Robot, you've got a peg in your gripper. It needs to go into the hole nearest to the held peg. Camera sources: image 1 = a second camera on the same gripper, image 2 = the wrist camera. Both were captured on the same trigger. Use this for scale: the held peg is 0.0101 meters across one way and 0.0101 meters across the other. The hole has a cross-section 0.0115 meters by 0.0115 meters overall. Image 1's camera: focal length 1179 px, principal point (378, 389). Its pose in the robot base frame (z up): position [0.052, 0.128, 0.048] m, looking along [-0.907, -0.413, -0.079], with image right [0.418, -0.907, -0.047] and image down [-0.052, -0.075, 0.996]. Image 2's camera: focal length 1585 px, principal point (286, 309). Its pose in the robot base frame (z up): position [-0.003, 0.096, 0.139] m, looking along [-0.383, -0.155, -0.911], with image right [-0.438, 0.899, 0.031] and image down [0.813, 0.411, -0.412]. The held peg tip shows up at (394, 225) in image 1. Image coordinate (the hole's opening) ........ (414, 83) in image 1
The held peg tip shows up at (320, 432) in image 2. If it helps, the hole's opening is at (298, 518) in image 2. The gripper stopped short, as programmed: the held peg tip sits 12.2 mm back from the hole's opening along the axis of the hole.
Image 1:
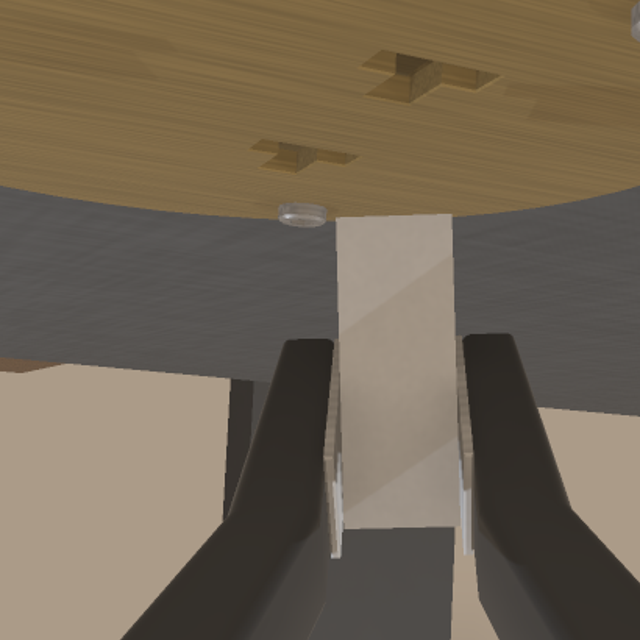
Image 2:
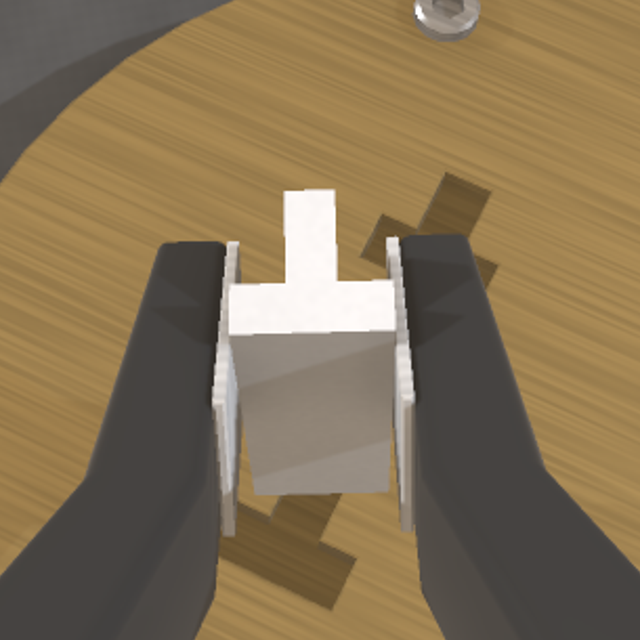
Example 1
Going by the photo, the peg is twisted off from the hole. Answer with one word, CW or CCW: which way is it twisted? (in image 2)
CCW
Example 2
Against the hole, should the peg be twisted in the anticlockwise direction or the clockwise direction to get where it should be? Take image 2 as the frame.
clockwise
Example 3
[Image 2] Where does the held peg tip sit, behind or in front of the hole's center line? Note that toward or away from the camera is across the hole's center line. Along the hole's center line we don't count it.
behind
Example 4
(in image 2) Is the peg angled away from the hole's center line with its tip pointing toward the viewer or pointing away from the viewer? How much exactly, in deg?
toward, 3°
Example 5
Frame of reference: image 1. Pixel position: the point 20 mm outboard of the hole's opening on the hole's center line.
(404, 305)
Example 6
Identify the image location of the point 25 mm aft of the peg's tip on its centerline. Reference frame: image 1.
(402, 500)
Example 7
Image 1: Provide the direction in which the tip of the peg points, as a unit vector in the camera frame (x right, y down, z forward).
[-0.03, -1.00, 0.02]
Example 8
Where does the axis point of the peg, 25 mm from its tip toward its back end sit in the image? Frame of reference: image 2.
(311, 275)
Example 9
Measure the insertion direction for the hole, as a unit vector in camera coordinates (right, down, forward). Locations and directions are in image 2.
[-0.03, 0.41, 0.91]
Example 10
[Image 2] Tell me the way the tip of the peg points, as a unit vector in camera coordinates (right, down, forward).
[0.04, 0.46, 0.89]
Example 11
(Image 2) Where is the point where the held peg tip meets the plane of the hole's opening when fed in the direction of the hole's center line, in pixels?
(313, 481)
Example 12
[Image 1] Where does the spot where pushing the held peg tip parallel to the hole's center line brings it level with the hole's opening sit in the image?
(400, 94)
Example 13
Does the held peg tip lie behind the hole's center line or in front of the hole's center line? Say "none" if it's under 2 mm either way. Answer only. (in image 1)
behind
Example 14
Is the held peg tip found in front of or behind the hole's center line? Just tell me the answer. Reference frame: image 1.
behind
